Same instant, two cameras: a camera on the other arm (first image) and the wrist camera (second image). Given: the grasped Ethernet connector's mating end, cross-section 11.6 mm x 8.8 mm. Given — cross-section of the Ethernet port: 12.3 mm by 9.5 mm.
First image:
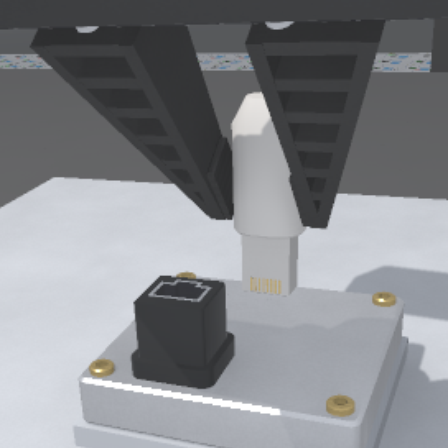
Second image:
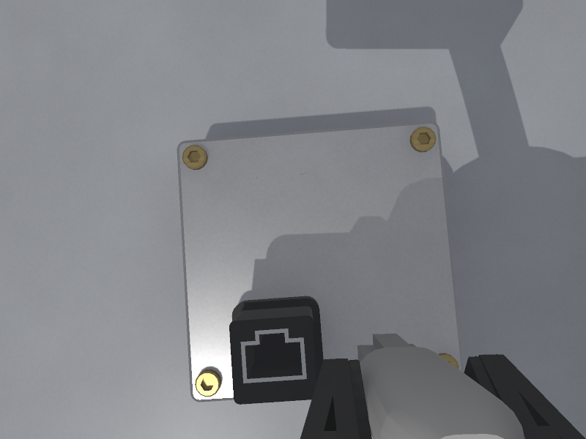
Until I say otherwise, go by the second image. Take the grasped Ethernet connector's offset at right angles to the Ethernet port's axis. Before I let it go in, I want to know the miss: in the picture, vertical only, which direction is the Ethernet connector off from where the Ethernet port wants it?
Up
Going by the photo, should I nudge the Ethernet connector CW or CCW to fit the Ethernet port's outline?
Nudge it 2° CCW.
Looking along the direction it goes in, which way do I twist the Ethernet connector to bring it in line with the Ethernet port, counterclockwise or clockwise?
Twist it 2° counterclockwise.
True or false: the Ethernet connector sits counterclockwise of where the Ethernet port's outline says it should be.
False.
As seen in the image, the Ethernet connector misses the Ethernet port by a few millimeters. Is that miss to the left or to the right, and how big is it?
To the right, 23.9 mm
